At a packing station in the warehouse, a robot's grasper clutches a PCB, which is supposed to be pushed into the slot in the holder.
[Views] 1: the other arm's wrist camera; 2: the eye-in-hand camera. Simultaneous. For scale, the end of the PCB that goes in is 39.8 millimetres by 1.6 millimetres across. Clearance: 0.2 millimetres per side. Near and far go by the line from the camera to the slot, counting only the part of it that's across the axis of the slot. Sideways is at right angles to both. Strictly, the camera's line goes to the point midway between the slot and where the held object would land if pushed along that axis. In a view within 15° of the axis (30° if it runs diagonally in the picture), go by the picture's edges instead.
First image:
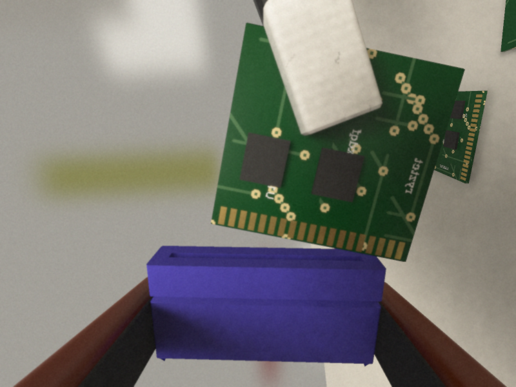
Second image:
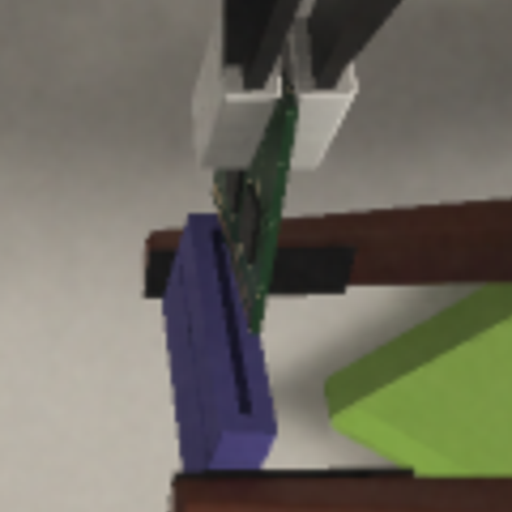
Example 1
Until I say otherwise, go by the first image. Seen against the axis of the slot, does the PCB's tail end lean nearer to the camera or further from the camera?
further
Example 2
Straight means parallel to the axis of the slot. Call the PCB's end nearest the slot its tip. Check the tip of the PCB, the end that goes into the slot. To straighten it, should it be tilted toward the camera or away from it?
Away from it
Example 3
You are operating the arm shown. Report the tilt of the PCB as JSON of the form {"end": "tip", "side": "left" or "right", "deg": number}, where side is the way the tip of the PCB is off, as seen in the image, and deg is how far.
{"end": "tip", "side": "left", "deg": 10}
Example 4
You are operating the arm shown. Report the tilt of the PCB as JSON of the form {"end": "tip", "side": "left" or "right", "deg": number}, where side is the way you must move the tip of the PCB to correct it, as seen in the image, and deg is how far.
{"end": "tip", "side": "right", "deg": 10}
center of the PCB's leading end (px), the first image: (308, 242)
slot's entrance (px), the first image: (265, 256)
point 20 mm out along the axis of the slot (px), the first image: (266, 161)
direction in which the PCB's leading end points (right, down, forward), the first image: [-0.20, 0.97, 0.17]
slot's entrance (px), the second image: (230, 315)
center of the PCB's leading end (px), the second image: (234, 260)
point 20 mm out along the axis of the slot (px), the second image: (262, 223)
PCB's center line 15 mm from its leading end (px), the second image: (246, 178)
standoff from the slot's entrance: 3.9 mm
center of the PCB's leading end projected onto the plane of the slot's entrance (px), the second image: (228, 276)
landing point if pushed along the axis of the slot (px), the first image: (307, 259)
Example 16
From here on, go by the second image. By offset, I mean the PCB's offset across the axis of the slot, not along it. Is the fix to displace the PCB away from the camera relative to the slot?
No
